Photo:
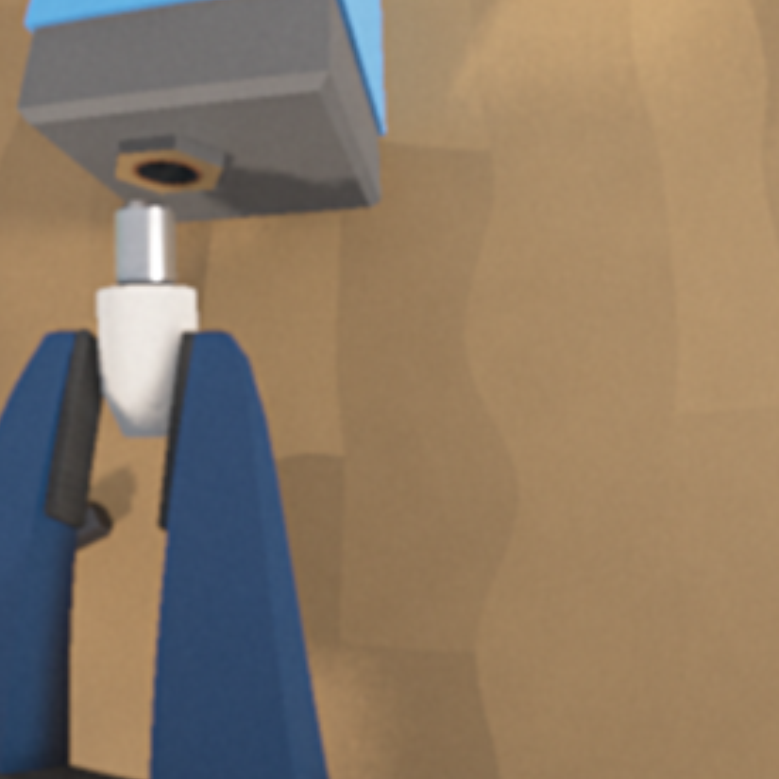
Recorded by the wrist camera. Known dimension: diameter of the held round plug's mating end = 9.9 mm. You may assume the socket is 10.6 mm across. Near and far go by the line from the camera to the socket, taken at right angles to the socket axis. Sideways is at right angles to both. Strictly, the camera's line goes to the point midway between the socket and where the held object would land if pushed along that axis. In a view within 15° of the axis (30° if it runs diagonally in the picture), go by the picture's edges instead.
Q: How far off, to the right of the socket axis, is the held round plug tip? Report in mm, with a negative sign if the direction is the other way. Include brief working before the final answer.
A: Tip at (144, 205), socket at (167, 173)
Gap along the axis ≈ 6.2 mm
Pushed straight in, it lands at (147, 169)
Its miss has a component of 19.8 px left
Scale that way ≈ 5.92 px/mm
Offset = 19.8 / 5.92 = 3.3 mm
Final answer: -3.3
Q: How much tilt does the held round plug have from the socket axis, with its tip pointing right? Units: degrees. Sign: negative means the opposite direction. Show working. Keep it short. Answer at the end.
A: Tip at (144, 205)
30 mm back along its center line: (152, 394)
If it were straight, that would be at (136, 393)
The difference has a component of 15.4 px right
At about 6.42 px/mm, that's 15.4 / 6.42 = 2.4 mm
Its tail end leans asin(2.4 / 30) = 5° that way, so its tip points left
Final answer: -5
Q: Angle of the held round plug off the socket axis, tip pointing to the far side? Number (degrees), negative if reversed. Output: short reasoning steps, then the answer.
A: If it were straight, the held round plug would be seen about 71° from end-on
It's seen about 77° from end-on
Its tail end leans 77 - 71 = 6° to the far side, so its tip points to the near side
Final answer: -6
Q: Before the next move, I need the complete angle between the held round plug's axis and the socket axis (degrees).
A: 7°
